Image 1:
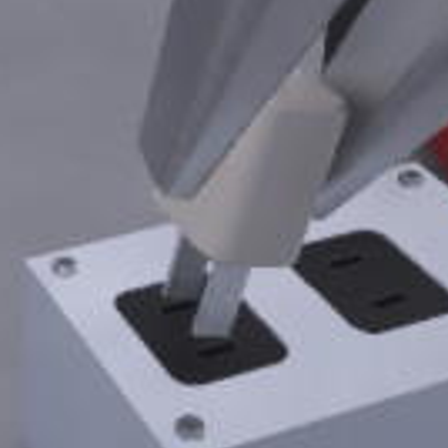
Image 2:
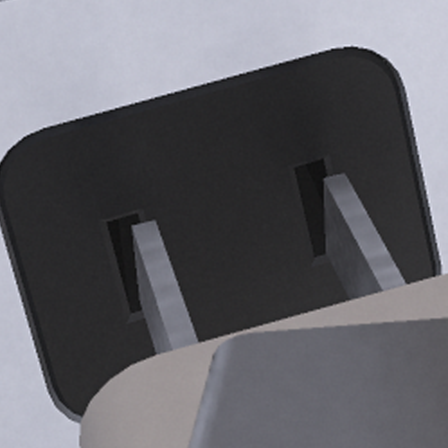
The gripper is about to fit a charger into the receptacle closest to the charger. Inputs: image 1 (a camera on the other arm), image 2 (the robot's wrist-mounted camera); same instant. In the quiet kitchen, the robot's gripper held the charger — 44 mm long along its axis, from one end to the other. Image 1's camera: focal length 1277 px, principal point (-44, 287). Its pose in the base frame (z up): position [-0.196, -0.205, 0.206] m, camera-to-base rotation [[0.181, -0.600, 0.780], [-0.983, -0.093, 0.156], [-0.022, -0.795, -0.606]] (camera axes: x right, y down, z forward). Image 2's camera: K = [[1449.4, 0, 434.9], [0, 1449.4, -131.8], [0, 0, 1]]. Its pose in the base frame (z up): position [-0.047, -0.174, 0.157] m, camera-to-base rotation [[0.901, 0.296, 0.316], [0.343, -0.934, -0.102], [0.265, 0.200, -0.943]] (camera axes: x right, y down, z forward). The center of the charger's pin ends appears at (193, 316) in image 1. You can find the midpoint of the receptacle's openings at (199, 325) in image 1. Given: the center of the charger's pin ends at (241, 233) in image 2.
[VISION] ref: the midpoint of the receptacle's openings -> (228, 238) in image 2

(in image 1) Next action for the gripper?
Tilt the charger's tail end 10 degrees left and 12 degrees toward the camera, pivoting on its tip. Twist it 6 degrees counterclockwise, as seen from its tail end. Shift the charger 1 mm right. Then guide it straight in.
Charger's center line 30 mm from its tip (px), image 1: (243, 156)
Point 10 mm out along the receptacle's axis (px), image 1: (204, 279)
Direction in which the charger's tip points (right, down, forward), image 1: [-0.19, 0.87, 0.45]
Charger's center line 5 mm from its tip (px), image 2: (263, 282)
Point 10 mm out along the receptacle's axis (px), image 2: (250, 311)
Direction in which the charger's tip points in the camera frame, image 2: [-0.38, -0.42, 0.83]
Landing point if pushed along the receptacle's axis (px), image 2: (238, 222)
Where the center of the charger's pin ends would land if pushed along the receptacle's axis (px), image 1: (192, 323)
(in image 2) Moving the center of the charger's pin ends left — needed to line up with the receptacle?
Yes
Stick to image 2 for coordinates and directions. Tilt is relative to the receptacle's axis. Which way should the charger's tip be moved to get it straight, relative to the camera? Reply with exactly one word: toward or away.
away
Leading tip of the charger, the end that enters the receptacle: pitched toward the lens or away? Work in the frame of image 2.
Toward the lens
